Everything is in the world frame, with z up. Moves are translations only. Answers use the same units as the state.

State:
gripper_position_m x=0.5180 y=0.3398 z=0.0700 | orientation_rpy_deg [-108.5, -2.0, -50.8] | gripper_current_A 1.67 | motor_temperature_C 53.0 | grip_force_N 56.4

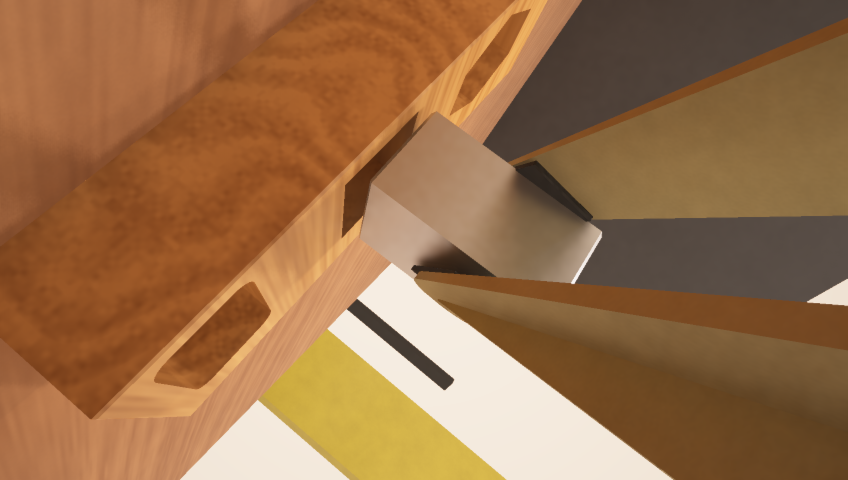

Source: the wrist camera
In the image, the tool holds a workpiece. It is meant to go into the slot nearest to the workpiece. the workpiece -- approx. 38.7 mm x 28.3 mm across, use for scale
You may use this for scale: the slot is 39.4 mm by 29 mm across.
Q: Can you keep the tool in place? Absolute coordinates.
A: x=0.5180 y=0.3398 z=0.0700
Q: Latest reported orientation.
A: [-108.5, -2.0, -50.8]
